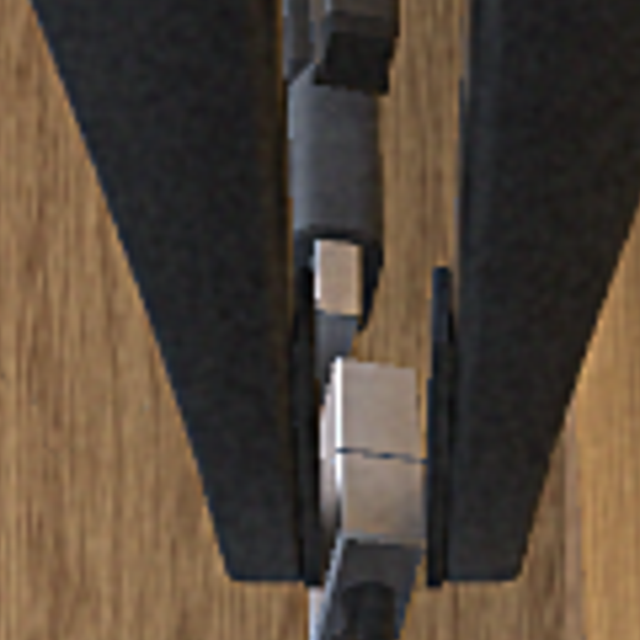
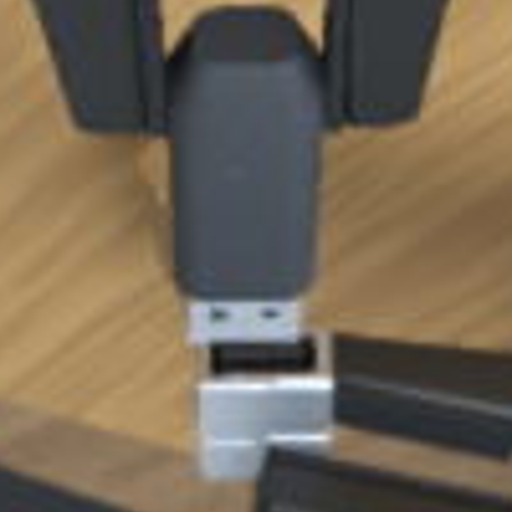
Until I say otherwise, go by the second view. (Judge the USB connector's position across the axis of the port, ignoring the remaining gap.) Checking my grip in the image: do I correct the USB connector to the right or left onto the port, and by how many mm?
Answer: Right, 2 mm
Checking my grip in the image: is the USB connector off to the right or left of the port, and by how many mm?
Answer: Left, 2 mm
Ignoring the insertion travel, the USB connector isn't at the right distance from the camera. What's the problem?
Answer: It's too close to the camera.
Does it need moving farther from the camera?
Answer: Yes.
